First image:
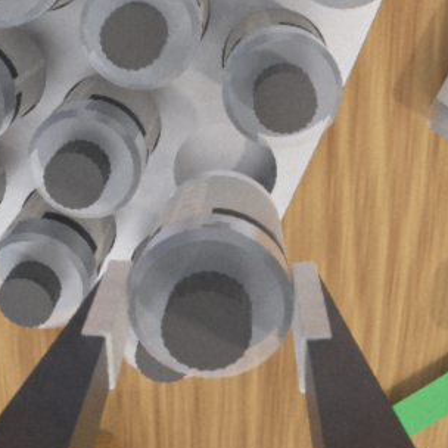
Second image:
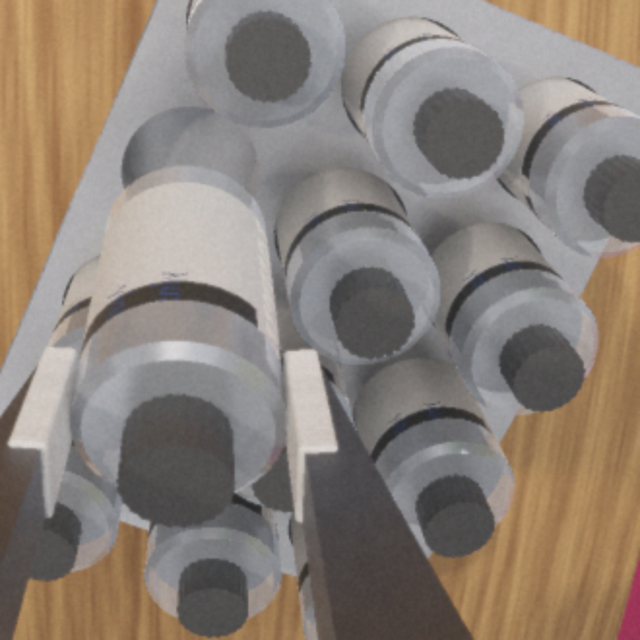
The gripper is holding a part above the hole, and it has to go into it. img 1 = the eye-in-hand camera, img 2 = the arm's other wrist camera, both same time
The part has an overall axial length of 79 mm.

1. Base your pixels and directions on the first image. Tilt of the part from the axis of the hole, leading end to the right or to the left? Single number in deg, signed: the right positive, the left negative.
1.0
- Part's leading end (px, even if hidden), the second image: (186, 232)
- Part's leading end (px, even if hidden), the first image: (220, 225)
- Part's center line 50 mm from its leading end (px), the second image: (180, 371)
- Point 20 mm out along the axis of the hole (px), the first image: (224, 192)
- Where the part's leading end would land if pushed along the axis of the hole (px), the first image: (224, 172)
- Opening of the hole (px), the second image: (190, 173)

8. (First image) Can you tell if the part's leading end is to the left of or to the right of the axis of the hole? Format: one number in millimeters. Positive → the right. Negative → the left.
-0.3
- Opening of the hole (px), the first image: (225, 172)
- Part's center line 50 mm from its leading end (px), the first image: (213, 281)

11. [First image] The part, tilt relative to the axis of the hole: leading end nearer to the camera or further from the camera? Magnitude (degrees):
Further, 8.6°

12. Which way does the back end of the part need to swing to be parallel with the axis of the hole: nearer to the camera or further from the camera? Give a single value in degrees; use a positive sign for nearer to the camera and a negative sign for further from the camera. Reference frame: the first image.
-8.6

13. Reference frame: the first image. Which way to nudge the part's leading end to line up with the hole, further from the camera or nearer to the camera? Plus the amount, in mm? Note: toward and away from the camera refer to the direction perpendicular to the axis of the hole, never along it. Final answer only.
0.0 mm
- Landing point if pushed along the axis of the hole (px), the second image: (191, 173)

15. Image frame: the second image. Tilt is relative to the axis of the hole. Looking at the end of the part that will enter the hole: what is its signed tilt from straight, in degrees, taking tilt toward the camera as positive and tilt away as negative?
8.6°

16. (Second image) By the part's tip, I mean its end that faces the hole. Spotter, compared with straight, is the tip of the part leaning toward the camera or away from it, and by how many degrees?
Toward the camera, 8.6°
